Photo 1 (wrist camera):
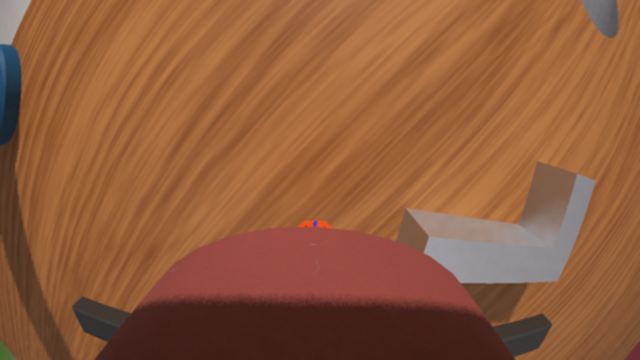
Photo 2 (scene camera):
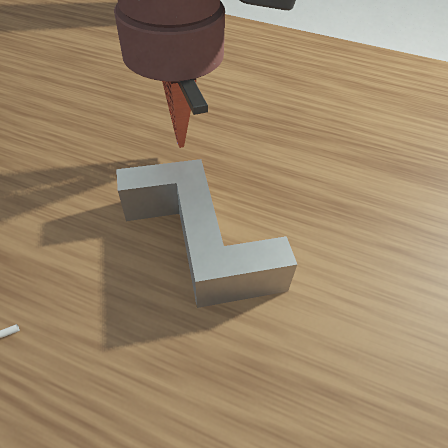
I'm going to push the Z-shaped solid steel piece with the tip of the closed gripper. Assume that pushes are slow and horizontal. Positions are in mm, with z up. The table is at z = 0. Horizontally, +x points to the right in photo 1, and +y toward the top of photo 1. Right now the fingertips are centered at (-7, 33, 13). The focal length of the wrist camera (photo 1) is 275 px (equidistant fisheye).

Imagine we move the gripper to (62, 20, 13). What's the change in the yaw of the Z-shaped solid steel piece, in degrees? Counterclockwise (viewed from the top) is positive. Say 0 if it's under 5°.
0

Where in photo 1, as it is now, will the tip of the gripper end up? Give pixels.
(450, 244)

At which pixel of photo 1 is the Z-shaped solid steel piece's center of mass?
(492, 249)
